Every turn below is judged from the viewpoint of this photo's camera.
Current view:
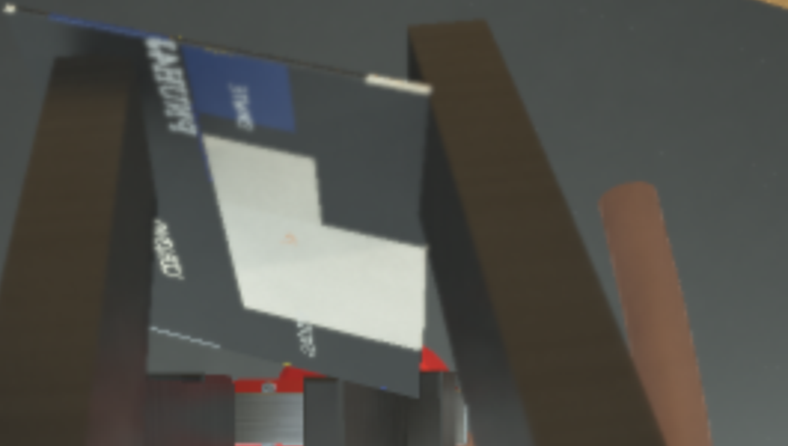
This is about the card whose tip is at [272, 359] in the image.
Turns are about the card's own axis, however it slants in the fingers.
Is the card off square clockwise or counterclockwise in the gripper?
Clockwise
